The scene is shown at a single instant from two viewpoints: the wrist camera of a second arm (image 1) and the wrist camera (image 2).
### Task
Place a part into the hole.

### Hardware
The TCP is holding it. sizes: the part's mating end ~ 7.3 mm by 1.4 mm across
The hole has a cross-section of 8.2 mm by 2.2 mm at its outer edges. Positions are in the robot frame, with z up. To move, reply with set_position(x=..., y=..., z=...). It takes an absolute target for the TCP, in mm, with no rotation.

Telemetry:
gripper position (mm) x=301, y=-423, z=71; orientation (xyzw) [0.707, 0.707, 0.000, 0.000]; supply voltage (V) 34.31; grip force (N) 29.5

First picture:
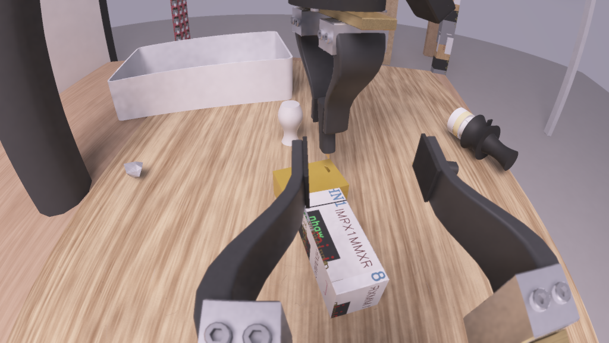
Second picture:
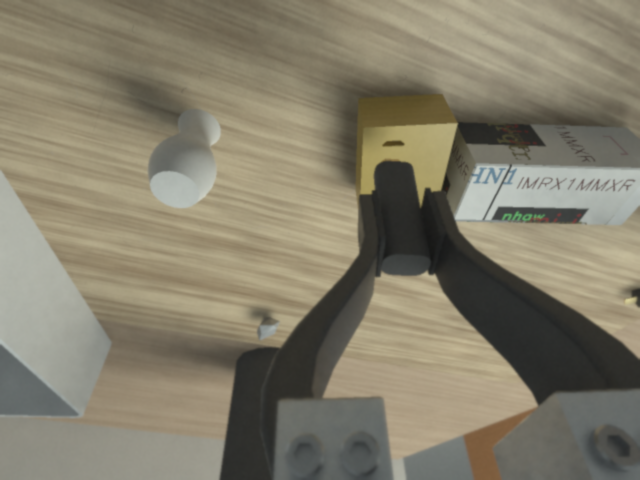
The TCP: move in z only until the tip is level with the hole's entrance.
set_position(x=301, y=-423, z=61)

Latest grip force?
29.5 N

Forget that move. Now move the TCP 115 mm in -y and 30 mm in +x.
set_position(x=331, y=-538, z=71)
